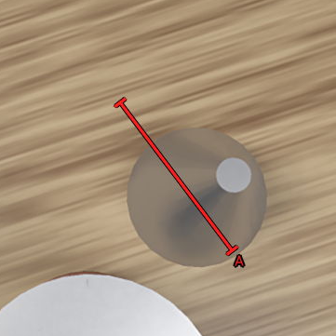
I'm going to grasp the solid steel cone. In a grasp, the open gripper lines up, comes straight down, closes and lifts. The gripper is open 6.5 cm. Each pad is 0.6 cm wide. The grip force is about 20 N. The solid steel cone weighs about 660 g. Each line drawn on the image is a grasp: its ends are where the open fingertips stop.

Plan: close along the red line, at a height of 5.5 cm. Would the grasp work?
No.
